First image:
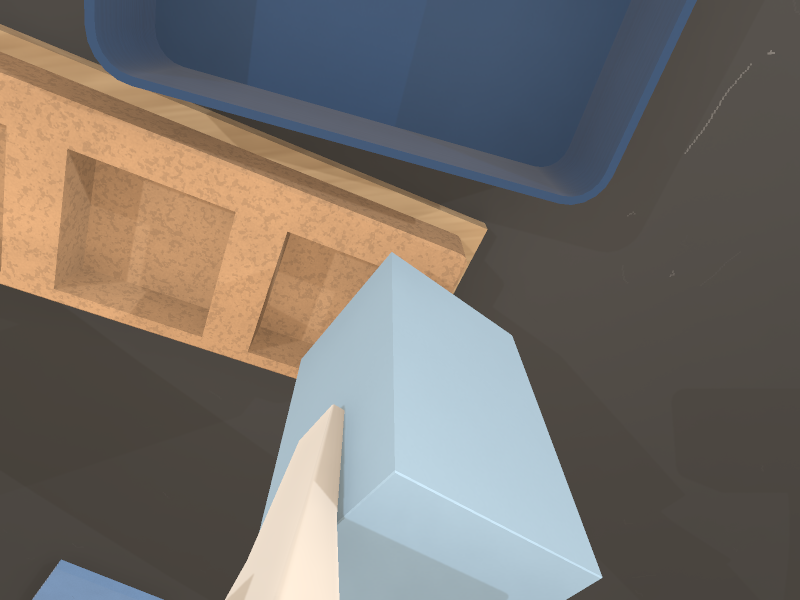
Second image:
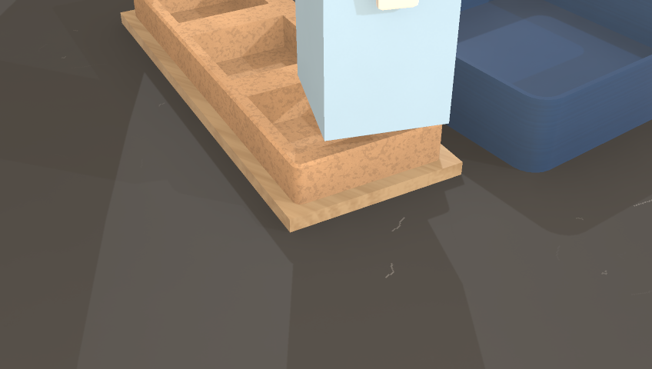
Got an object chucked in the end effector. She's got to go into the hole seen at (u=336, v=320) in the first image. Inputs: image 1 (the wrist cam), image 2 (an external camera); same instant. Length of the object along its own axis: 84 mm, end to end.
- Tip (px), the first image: (405, 347)
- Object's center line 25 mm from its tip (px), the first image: (408, 396)
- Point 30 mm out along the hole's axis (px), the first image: (325, 369)
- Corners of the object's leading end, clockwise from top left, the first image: (391, 251), (511, 334), (416, 423), (301, 358)
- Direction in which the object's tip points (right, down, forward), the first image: [-0.02, -0.51, 0.86]
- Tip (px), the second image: (370, 98)
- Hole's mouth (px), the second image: (325, 108)
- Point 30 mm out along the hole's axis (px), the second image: (325, 47)
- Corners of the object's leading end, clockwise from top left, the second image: (297, 75), (409, 61), (448, 123), (324, 141)
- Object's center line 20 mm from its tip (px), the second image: (371, 56)
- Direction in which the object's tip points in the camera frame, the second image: [0.00, 0.78, 0.62]
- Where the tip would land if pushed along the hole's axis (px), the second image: (369, 129)
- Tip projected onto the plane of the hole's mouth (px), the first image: (405, 323)
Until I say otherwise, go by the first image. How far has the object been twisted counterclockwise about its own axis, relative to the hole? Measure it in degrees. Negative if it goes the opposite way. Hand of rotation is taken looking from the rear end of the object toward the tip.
-15
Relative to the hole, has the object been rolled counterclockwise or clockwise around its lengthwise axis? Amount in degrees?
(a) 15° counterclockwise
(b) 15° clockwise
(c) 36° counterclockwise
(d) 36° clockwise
b
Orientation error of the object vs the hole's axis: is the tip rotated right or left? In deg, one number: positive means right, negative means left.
-1
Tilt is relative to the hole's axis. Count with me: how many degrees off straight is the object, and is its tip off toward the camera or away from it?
2 degrees, toward the camera.
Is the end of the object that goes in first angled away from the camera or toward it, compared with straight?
toward
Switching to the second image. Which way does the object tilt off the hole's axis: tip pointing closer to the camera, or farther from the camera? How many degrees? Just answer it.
2° farther
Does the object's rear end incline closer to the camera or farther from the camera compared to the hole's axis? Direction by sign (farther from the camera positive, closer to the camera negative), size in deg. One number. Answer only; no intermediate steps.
-2
